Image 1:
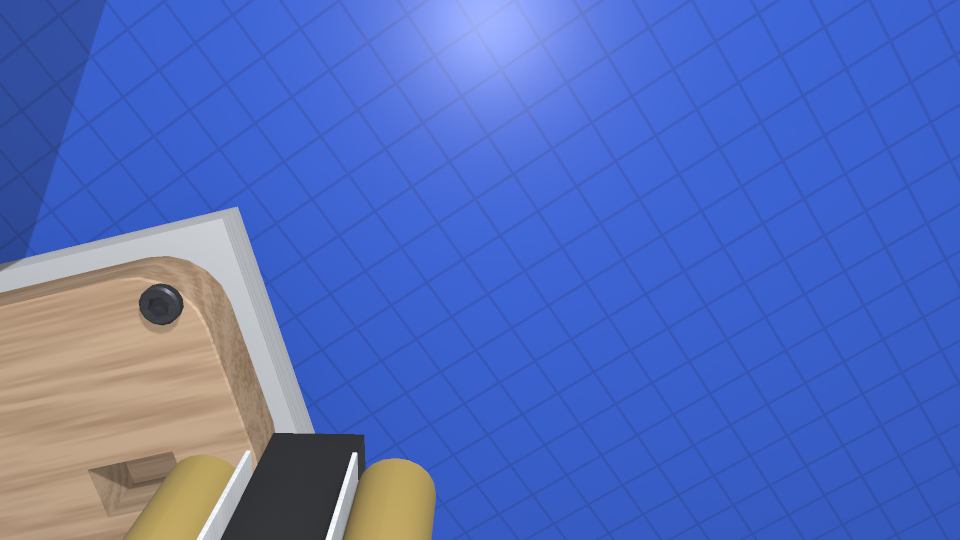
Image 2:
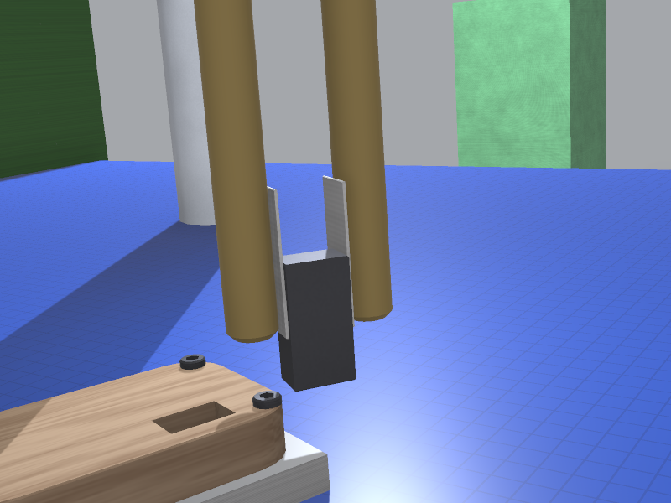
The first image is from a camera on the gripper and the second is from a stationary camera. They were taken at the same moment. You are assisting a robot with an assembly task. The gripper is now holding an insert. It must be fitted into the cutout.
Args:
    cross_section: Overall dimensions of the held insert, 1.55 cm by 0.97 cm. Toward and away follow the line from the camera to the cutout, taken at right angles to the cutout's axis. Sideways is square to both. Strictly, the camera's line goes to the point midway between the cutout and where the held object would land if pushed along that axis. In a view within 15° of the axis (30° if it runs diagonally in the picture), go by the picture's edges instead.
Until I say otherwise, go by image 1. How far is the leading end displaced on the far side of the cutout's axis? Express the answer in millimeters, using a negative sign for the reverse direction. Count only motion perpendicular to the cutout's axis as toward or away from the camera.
-21.2
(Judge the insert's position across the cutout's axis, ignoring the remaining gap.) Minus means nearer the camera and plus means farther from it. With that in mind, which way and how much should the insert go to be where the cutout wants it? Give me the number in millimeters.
+21.2 mm
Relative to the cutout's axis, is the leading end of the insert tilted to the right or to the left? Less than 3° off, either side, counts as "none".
none
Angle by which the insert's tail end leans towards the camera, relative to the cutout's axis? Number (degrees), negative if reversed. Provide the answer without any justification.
0
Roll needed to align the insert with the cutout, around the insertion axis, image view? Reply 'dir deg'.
ccw 15
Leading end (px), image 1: (320, 457)
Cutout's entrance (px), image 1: (139, 484)
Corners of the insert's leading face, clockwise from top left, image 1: (273, 431), (364, 433), (366, 482), (277, 481)
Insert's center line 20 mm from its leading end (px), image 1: (294, 530)
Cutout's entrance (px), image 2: (193, 416)
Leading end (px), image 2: (318, 379)
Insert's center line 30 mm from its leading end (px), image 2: (310, 258)
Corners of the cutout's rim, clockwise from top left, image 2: (151, 420), (214, 400), (235, 413), (171, 434)
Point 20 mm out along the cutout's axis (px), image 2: (184, 330)
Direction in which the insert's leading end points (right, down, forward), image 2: [0.06, 0.97, 0.22]
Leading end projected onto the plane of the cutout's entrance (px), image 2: (318, 380)
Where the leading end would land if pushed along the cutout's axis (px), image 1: (320, 456)
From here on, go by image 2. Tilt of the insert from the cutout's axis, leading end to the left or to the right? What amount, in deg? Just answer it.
0°
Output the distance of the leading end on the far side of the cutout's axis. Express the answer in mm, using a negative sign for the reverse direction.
14.2
